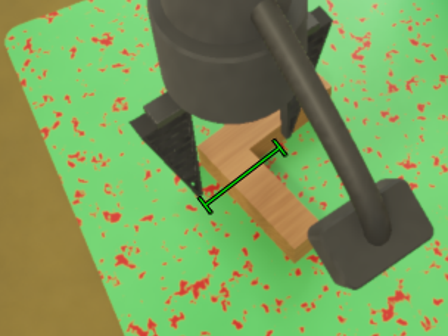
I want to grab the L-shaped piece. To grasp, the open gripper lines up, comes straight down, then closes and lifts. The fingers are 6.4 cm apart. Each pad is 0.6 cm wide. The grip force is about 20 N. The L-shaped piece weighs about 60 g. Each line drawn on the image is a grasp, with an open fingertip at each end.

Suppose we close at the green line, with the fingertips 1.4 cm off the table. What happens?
It's held firmly, and lifts cleanly.
